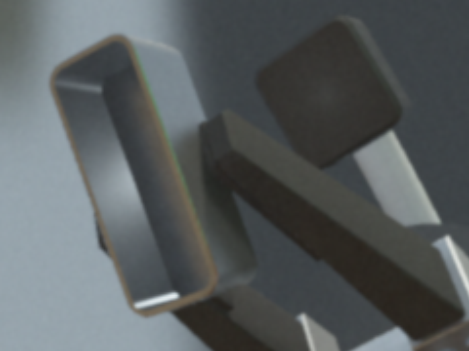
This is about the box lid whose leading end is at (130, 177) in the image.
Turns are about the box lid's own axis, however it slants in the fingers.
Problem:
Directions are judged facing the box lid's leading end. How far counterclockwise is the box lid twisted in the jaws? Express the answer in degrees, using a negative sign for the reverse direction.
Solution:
-9.1

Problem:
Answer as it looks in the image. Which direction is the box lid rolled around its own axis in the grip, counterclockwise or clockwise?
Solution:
clockwise

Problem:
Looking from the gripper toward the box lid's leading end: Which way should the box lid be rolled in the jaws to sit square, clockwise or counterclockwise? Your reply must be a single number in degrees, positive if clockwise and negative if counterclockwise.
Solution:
9.1

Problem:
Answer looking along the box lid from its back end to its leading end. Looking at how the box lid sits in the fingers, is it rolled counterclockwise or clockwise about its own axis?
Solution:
counterclockwise
